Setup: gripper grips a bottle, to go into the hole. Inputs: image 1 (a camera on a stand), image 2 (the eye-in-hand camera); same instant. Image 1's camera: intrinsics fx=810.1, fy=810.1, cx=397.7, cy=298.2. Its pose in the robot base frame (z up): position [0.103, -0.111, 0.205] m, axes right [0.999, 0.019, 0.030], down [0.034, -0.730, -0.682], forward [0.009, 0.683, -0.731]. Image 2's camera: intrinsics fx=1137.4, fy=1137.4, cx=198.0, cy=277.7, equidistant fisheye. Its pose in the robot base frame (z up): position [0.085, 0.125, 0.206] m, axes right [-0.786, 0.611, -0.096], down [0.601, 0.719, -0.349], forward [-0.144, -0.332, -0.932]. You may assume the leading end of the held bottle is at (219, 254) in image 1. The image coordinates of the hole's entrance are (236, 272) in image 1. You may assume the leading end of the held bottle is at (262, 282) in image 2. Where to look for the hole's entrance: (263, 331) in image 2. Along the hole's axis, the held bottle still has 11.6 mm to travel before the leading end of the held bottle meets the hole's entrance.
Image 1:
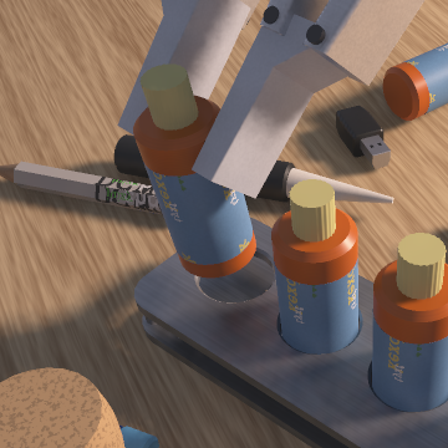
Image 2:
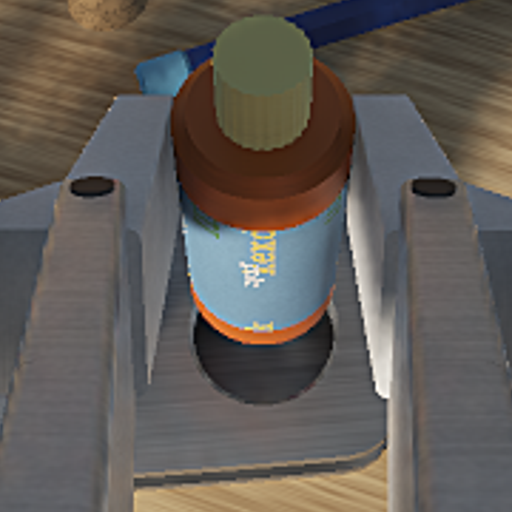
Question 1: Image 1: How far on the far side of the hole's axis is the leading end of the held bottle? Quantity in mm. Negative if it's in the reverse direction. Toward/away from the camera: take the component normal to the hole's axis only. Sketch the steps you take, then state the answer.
Image 1: leading end at (219, 254), hole at (236, 272)
Image 2: leading end at (262, 282), hole at (263, 331)
Let g be the gap along the axis, d the offset away from image 1's camera, and s the offset to the right in image 1
s ≈ -4.2 mm
In image 1 it looks 6.5 mm out along the axis: 0.71 g + 0.7 d + 0.01 s = 6.5
In image 2 it looks 8.1 mm out along the axis: 0.31 g - 0.64 d - 0.7 s = 8.1
Solving: g = 11.6 mm, d = -2.4 mm
Answer: -2.4
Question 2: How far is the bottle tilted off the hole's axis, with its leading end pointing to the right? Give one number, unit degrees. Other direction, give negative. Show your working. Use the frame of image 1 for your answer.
Leading end at (219, 254)
50 mm back along its center line: (178, 122)
If it were straight, that would be at (194, 118)
The difference has a component of 17.2 px to the left
At about 3.86 px/mm, that's 17.2 / 3.86 = 4.5 mm
Its top leans asin(4.5 / 50) = 5° that way, so its leading end points to the right
Answer: +5
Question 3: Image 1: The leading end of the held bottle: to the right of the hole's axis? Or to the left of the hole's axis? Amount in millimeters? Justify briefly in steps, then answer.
Leading end at (219, 254), hole at (236, 272)
Gap along the axis ≈ 11.6 mm
Pushed straight in, it lands at (224, 280)
Its miss has a component of 13.1 px to the left
Scale that way ≈ 3.15 px/mm
Offset = 13.1 / 3.15 = 4.2 mm
Answer: 4.2 mm left
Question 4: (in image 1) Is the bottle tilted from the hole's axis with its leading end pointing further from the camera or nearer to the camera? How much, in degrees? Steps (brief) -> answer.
If it were straight, the bottle would be seen about 47° from end-on
It's seen about 47° from end-on
Its top leans 47 - 47 = 0°
Answer: 0 degrees
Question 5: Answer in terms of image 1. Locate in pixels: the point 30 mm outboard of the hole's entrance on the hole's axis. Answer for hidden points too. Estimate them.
(224, 201)
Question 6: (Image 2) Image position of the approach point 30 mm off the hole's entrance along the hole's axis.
(254, 270)
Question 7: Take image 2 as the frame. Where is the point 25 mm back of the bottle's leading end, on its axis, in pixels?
(262, 211)
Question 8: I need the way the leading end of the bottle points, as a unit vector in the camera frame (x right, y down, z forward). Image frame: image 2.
[0.05, 0.42, 0.91]
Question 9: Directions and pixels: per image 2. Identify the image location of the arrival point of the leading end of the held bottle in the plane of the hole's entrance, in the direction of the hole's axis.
(265, 305)
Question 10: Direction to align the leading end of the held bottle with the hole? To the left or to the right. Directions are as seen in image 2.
Left
